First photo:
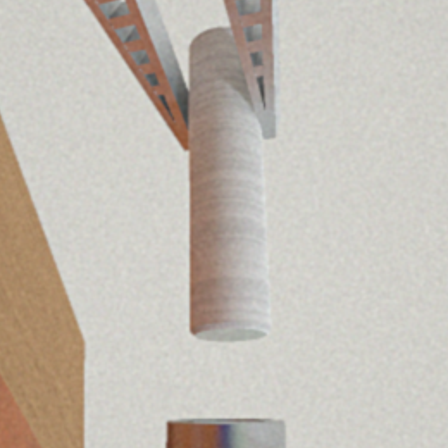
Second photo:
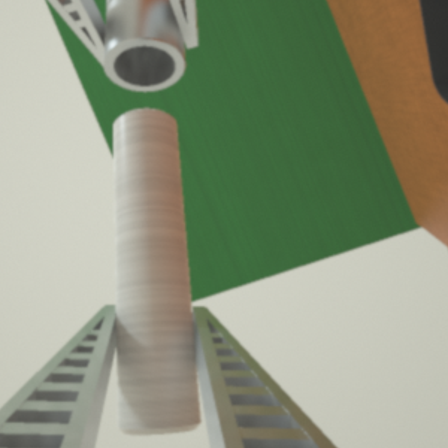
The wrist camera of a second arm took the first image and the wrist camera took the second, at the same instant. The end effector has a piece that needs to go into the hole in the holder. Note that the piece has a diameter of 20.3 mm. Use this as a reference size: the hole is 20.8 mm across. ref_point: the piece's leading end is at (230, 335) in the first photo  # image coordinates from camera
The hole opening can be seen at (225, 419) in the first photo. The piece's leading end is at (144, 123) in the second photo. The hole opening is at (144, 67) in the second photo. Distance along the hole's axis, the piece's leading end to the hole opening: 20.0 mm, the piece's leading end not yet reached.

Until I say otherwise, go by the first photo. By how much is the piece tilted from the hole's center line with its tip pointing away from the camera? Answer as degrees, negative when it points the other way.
-3
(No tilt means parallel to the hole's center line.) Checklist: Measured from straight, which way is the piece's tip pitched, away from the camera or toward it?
The tip is pitched 3° toward the camera.
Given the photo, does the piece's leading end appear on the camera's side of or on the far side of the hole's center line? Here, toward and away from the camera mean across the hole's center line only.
Far side
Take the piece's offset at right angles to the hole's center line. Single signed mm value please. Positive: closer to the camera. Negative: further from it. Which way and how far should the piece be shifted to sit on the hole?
3
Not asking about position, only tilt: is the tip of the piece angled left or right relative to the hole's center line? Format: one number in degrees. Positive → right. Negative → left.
1
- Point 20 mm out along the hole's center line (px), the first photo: (225, 333)
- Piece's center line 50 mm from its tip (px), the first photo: (225, 155)
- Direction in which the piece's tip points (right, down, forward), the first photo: [0.02, 0.96, -0.29]
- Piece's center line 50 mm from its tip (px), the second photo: (152, 282)
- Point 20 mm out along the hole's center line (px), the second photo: (144, 117)
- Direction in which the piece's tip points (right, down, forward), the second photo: [-0.06, -0.90, 0.44]
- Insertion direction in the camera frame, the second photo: [-0.01, -0.88, 0.48]
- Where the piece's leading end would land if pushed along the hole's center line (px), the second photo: (144, 74)
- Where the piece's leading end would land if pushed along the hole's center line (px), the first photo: (230, 419)
